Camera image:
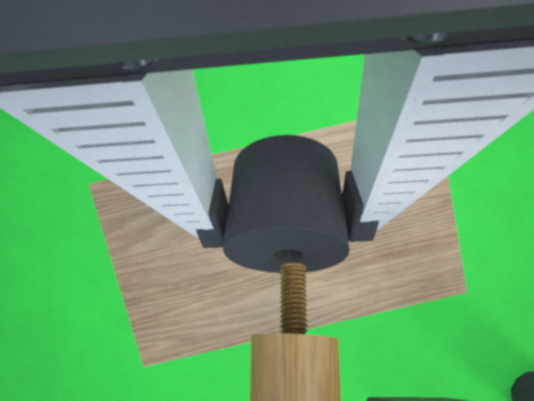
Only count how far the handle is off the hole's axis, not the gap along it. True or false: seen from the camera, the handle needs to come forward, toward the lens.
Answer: True
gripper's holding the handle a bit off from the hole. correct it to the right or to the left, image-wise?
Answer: to the left
